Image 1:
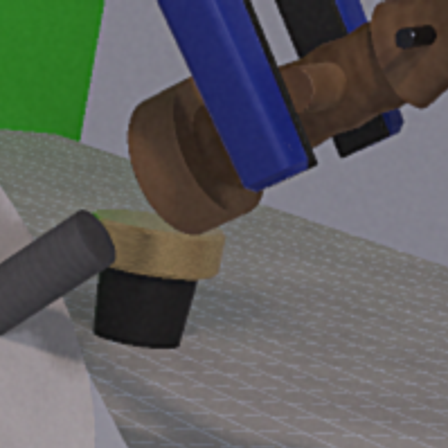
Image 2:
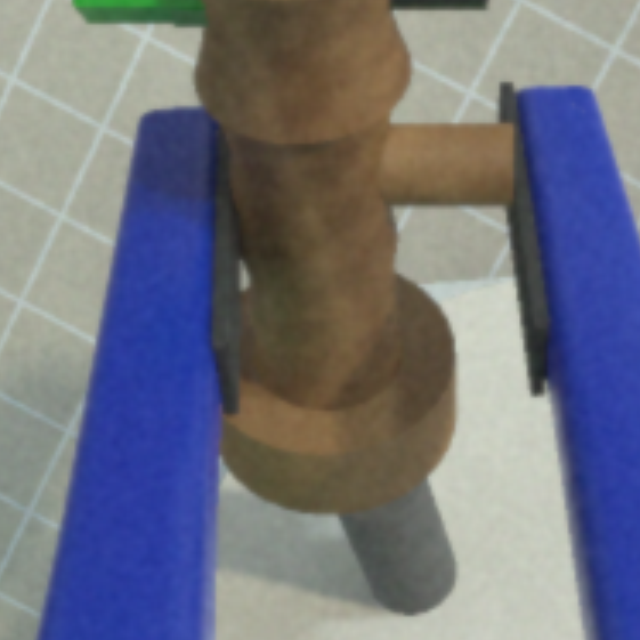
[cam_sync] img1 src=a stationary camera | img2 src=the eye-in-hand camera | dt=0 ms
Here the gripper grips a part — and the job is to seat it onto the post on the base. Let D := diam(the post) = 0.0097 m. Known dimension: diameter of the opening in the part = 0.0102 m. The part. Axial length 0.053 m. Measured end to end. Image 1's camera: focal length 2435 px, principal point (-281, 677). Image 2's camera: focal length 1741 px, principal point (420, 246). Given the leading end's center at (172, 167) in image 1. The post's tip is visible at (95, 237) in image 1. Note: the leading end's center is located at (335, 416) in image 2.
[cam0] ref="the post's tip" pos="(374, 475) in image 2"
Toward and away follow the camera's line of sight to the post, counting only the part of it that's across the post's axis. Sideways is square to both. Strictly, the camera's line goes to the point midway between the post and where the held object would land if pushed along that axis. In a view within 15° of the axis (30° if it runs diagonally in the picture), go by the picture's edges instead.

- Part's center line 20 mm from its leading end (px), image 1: (283, 113)
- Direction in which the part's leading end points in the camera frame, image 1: [-0.66, 0.24, 0.71]
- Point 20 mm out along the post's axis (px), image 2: (331, 368)
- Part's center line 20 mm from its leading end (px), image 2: (320, 261)
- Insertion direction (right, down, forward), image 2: [0.16, 0.58, 0.80]
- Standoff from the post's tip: 16 mm
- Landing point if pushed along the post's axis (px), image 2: (368, 498)
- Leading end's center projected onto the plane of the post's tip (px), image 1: (89, 222)
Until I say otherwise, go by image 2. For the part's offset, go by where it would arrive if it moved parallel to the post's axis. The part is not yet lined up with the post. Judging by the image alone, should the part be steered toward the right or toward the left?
Toward the right
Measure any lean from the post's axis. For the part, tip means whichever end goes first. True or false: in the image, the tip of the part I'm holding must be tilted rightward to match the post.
True
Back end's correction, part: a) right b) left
b
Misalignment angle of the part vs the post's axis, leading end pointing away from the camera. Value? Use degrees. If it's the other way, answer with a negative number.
-5
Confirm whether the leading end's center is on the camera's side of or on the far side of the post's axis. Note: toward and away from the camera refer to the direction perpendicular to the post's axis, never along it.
Camera's side
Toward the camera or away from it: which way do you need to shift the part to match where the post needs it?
Away
